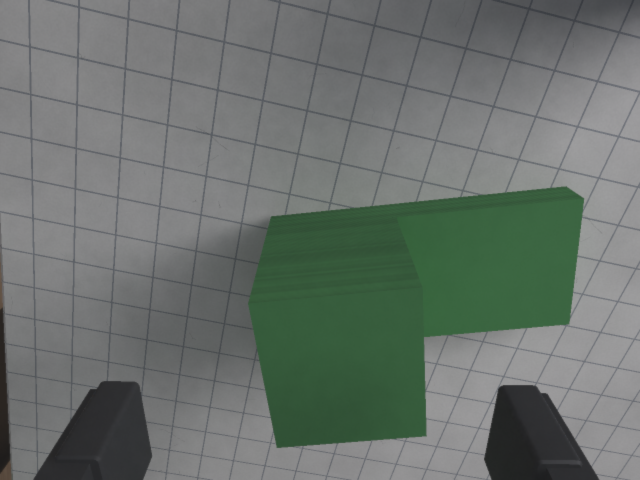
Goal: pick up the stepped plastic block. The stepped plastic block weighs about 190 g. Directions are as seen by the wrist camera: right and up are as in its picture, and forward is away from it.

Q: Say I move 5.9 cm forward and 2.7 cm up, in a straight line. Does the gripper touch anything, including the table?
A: No

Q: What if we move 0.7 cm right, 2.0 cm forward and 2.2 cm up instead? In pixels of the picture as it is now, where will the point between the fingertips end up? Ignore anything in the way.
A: (343, 316)

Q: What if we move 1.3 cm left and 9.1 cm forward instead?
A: (288, 342)

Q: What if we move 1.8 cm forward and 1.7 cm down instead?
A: (318, 458)

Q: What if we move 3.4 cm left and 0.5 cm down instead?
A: (177, 442)

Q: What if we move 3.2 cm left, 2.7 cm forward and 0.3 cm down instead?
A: (209, 396)

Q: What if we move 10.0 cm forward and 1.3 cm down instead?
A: (319, 367)
